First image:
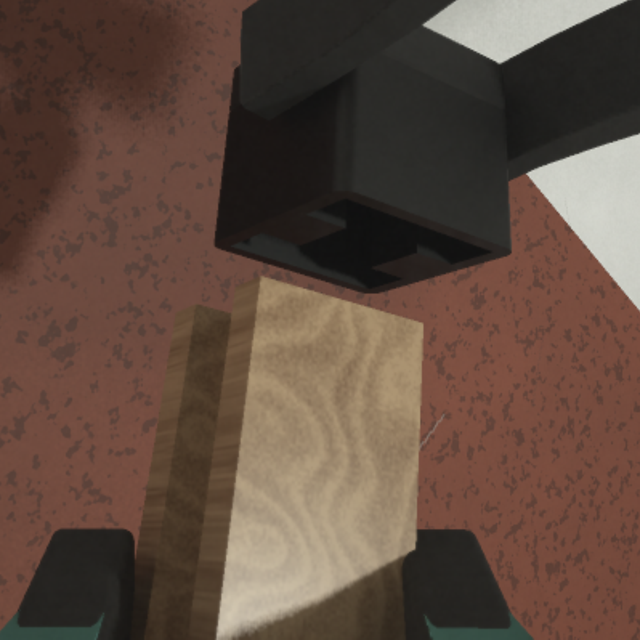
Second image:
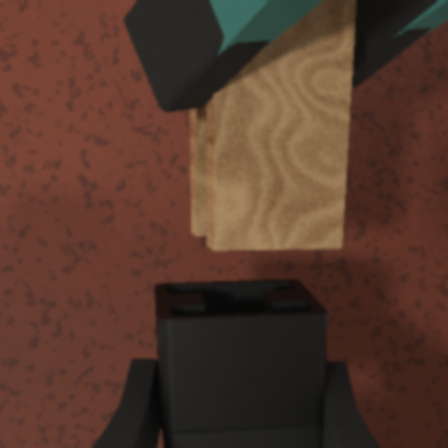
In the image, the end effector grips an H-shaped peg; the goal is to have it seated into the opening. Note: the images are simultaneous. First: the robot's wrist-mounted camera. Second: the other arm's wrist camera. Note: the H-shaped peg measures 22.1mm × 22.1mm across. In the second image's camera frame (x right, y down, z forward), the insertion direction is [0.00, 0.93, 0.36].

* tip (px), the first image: (295, 317)
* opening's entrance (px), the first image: (358, 249)
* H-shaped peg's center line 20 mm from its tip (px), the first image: (276, 495)
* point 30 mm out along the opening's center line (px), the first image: (349, 509)
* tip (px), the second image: (262, 239)
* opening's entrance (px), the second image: (235, 297)
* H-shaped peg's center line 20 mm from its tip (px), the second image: (265, 120)
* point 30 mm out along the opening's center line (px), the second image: (233, 116)
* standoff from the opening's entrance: 9.1 mm
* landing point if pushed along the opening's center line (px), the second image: (262, 290)
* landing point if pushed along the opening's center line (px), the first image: (299, 246)
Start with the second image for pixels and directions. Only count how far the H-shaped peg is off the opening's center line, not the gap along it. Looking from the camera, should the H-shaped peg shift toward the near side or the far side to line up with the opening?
Near side
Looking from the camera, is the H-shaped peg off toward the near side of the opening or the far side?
Far side
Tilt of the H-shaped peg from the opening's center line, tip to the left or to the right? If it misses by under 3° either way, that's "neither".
neither
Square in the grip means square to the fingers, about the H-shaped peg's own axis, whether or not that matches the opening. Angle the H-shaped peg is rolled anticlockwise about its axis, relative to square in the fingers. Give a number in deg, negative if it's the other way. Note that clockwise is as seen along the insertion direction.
-30
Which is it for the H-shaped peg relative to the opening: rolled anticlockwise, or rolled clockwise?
anticlockwise
